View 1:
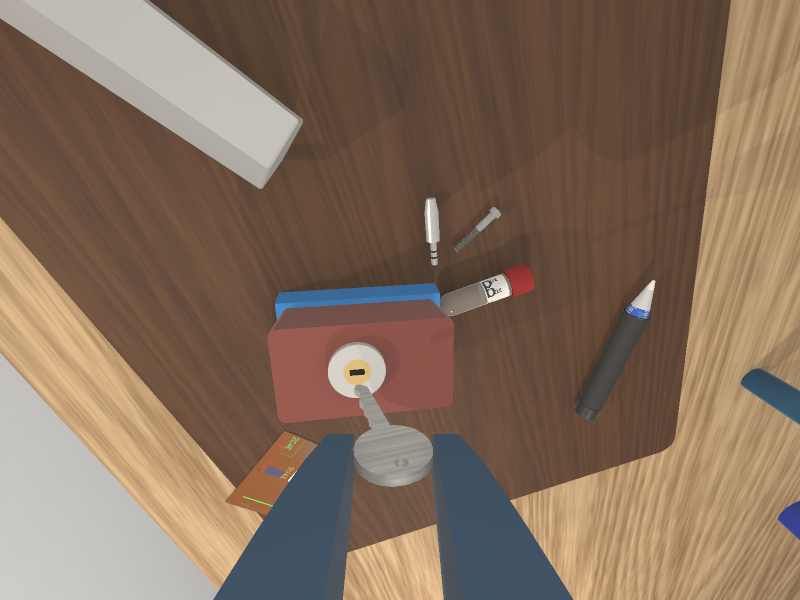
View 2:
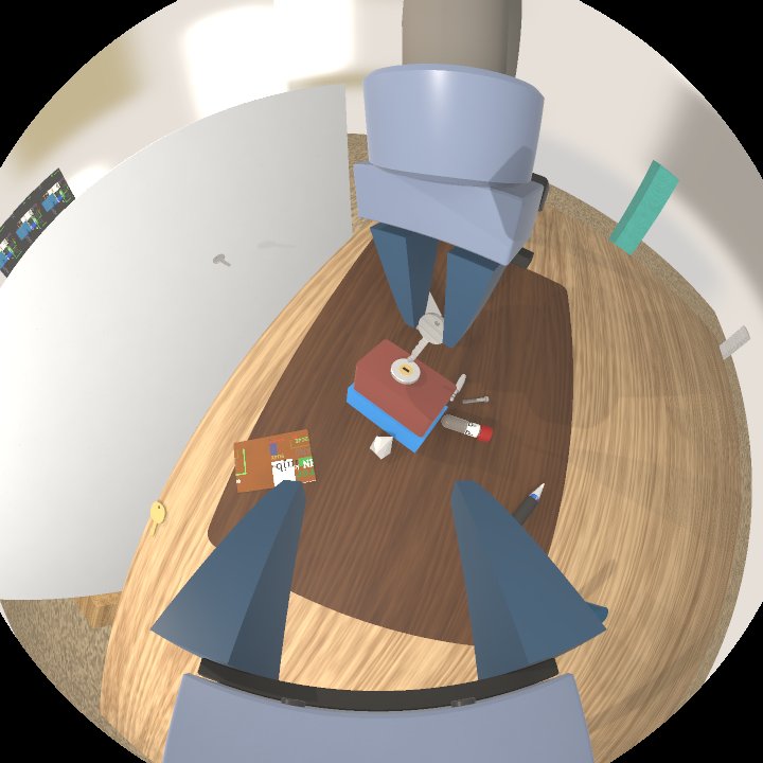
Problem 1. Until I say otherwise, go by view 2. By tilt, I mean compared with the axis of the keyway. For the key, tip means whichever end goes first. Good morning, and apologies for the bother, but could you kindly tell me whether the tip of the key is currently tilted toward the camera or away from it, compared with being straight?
Away
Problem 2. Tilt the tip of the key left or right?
Right
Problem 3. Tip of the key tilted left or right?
Left
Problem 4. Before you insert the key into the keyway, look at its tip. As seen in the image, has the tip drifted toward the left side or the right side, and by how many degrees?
The left side, 11 degrees
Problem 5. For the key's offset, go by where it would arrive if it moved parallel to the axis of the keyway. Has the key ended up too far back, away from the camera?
No
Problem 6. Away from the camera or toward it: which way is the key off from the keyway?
toward
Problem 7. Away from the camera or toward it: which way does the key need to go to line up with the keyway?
away
